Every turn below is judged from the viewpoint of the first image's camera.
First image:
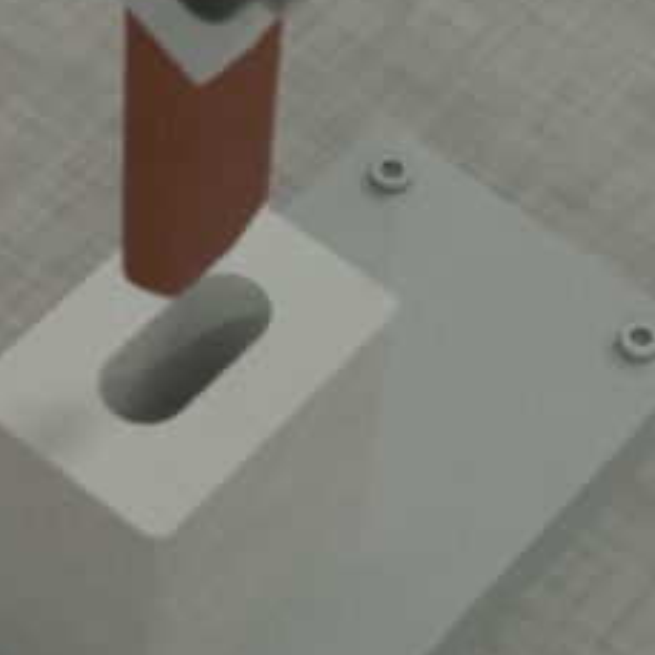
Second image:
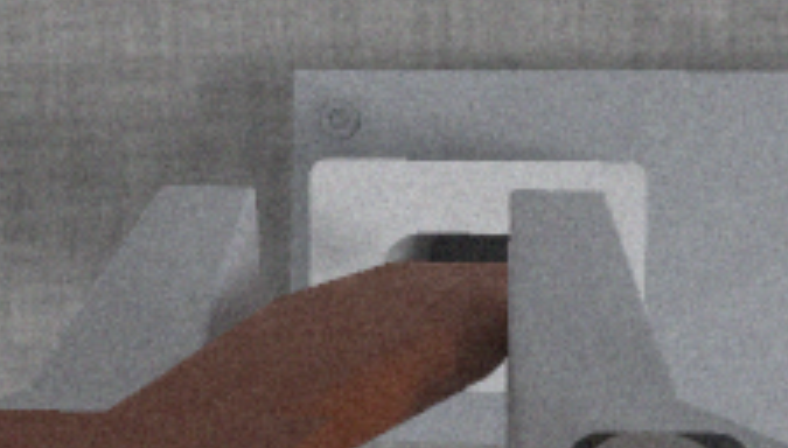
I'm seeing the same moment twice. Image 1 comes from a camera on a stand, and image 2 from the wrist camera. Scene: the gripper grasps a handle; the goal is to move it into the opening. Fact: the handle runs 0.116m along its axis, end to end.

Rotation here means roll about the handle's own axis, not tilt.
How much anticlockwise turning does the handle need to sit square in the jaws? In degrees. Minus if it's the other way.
0
